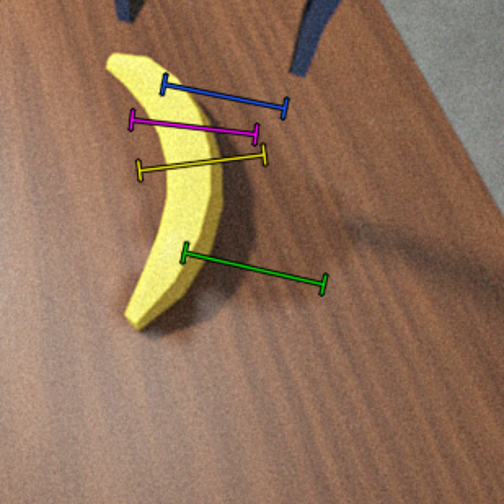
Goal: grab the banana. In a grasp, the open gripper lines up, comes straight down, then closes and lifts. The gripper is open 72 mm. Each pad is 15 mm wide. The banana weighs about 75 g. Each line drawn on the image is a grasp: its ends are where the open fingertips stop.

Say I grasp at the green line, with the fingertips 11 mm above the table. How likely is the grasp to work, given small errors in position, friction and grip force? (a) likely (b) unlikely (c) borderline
b
